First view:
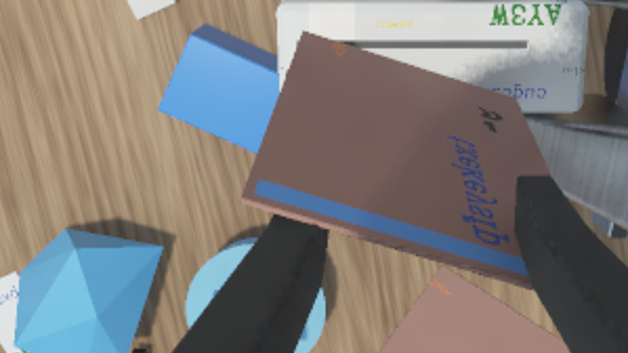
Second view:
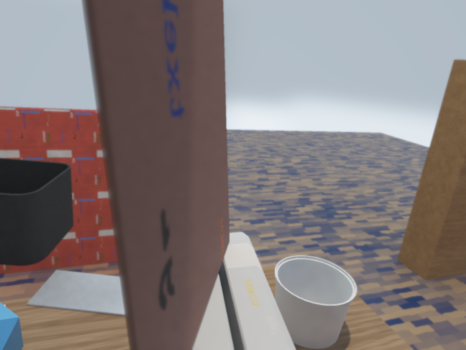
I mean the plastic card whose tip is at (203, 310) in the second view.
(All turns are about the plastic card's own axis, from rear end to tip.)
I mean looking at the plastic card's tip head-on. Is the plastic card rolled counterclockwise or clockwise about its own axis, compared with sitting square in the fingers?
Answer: counterclockwise
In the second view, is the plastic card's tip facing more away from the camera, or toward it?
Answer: away
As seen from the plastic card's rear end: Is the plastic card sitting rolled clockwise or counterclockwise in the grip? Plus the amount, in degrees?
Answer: clockwise, 18.5°
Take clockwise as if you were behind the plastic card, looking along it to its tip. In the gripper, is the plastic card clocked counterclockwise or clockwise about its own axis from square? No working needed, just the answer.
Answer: clockwise
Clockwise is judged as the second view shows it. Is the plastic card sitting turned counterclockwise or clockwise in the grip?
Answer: clockwise
